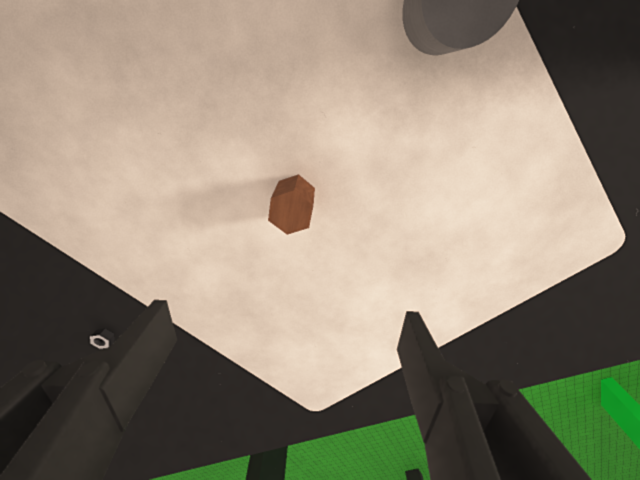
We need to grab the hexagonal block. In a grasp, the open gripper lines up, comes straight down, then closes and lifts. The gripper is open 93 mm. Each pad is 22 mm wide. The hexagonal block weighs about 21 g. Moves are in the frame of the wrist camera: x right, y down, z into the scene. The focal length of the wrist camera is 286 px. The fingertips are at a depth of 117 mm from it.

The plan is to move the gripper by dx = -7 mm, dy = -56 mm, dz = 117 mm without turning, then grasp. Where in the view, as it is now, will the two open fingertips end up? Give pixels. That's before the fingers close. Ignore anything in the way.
(237, 211) and (351, 217)

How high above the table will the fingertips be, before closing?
19 mm

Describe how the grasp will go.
It's held firmly, and lifts cleanly.
